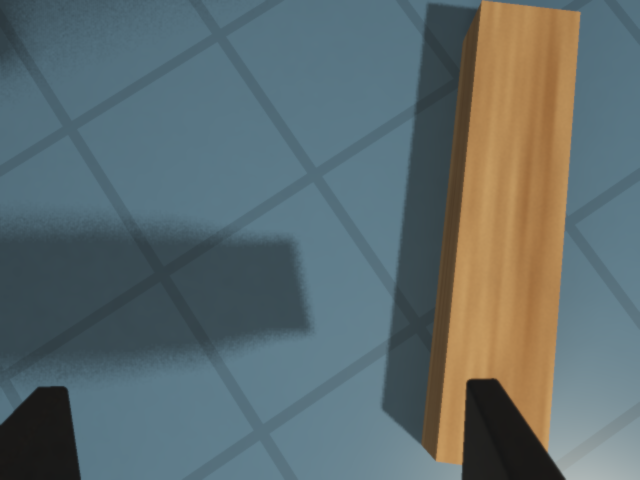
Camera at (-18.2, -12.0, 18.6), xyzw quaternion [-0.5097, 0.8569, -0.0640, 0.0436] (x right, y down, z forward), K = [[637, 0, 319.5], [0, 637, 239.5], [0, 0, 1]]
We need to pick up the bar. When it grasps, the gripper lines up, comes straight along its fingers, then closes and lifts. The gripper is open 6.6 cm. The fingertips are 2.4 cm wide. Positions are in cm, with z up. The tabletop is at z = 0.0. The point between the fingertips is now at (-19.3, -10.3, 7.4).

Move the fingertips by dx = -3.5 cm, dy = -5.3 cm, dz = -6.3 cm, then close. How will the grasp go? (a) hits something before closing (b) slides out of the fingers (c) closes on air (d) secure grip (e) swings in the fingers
d
